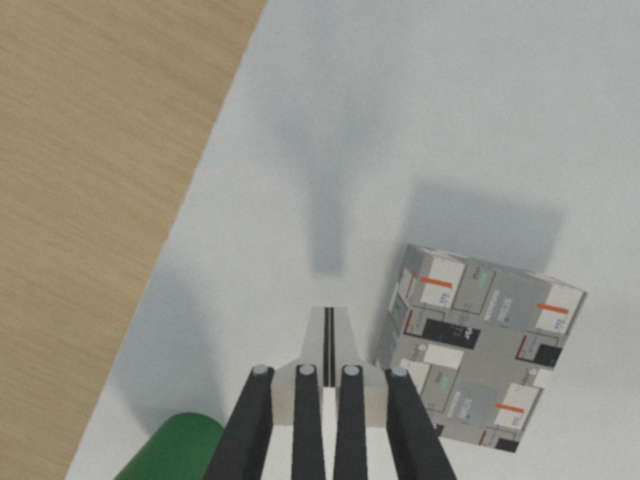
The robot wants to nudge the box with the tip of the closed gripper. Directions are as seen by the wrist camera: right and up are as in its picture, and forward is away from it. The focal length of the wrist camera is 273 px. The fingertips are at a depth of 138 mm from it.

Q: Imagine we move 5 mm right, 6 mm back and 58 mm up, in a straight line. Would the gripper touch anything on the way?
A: No

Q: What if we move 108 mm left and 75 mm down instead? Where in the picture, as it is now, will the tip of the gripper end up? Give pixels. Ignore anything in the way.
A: (115, 470)

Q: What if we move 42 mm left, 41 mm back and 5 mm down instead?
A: (215, 369)

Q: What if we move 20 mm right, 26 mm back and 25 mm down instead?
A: (381, 399)
